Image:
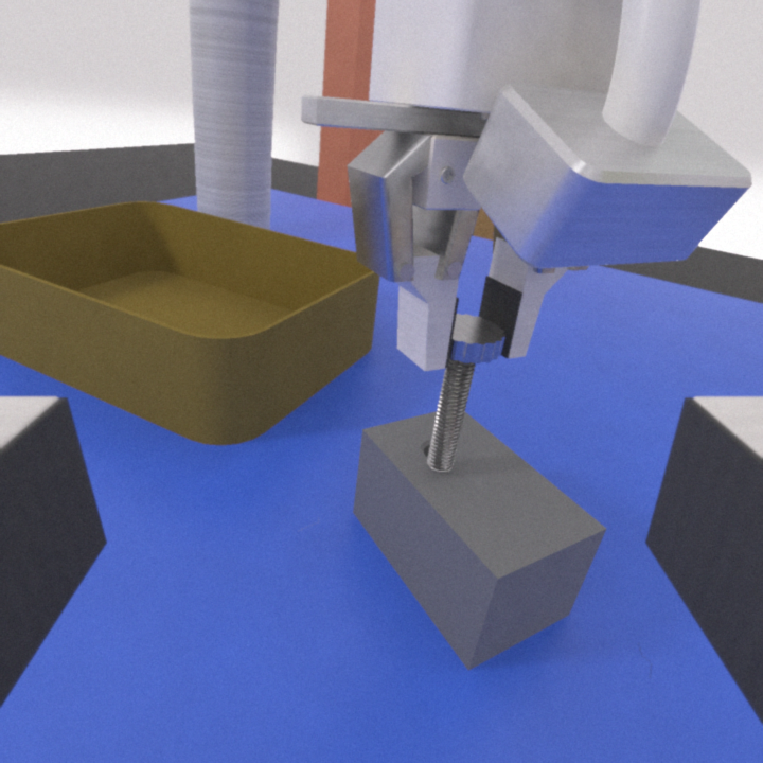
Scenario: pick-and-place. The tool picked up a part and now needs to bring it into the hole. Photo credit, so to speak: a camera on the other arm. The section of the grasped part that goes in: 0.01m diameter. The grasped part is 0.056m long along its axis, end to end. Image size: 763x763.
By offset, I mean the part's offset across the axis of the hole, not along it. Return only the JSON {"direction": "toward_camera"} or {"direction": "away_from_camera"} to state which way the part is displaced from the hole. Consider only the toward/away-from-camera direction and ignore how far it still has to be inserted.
{"direction": "toward_camera"}
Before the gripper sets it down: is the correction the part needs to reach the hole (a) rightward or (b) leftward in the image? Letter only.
b
